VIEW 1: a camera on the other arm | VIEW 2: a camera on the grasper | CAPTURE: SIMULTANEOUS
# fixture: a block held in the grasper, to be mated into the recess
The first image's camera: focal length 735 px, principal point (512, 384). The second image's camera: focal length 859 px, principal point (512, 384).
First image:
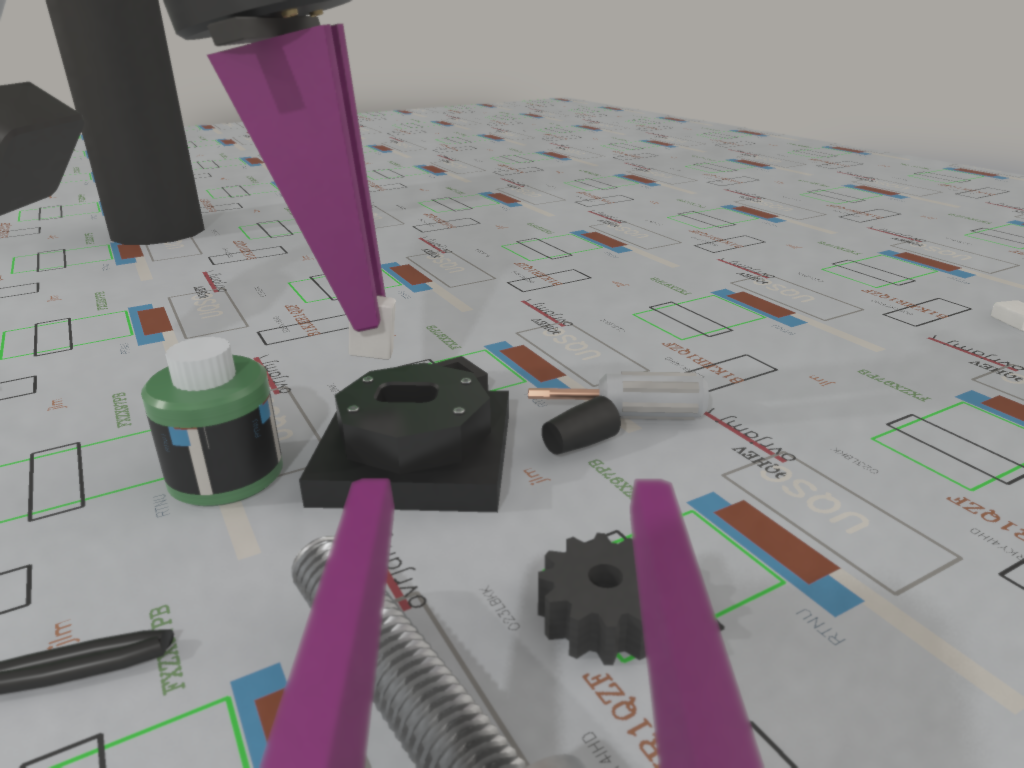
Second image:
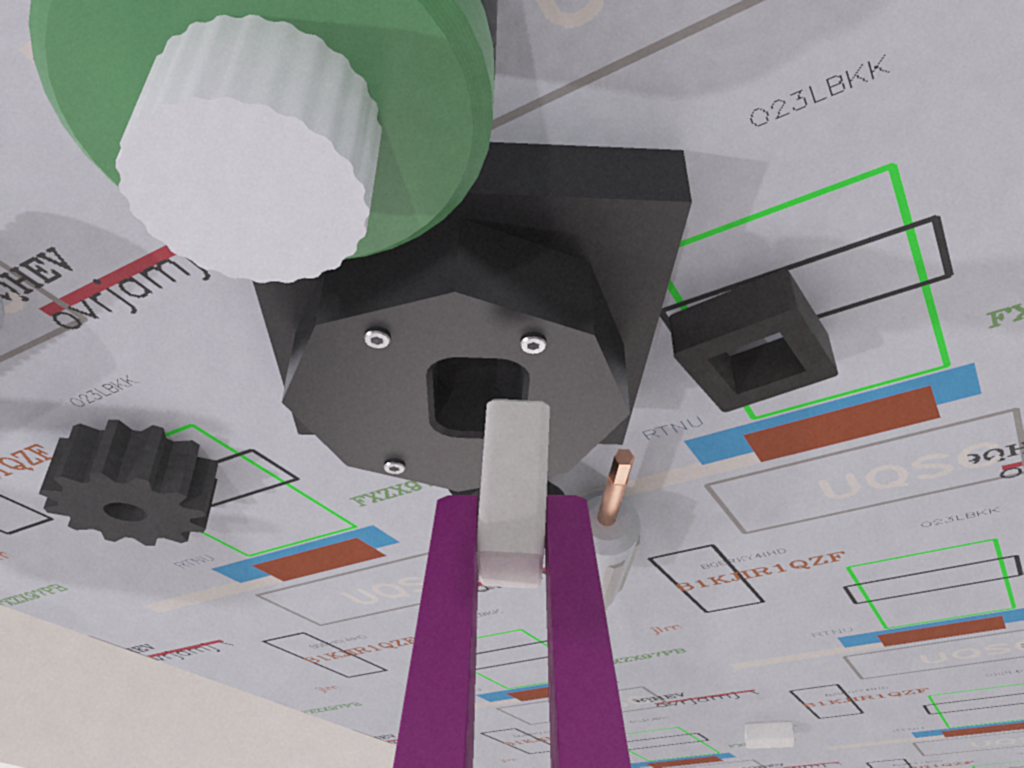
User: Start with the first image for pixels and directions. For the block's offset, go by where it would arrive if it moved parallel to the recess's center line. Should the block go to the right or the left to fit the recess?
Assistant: It should go to the right.
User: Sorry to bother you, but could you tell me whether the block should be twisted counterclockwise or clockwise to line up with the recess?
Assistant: Clockwise
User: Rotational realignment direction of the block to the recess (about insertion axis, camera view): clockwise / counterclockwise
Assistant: clockwise
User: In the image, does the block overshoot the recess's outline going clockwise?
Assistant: No.
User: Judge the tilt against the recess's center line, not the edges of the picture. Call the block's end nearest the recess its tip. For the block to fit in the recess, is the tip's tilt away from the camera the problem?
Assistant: Yes
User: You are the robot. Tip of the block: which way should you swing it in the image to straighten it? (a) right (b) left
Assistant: a
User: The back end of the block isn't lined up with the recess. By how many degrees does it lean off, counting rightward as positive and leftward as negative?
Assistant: +7°
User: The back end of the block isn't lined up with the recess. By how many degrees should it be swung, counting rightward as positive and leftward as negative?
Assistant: -7°
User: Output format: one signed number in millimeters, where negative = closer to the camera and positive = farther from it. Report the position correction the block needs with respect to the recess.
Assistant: -10
